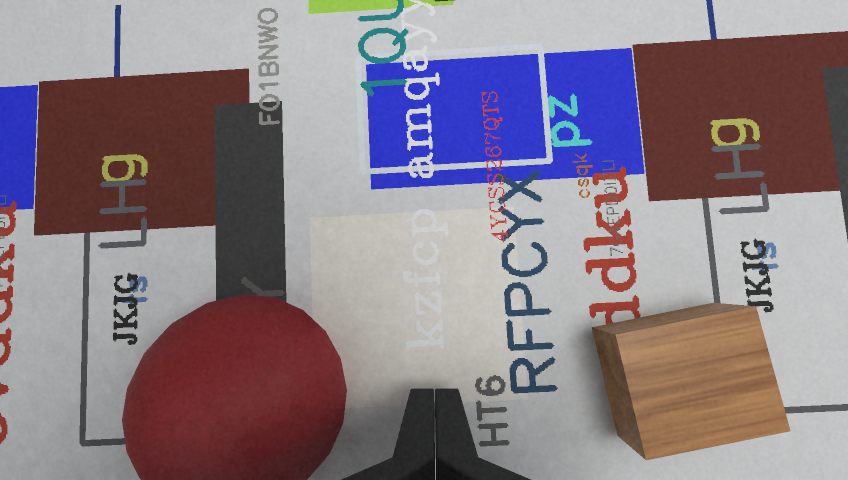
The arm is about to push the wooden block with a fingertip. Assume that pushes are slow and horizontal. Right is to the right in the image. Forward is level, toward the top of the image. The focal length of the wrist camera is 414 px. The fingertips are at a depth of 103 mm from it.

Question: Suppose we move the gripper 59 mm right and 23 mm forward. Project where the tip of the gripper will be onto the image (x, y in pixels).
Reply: (671, 332)

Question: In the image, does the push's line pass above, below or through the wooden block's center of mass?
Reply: Above it

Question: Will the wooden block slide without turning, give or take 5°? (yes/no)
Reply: no
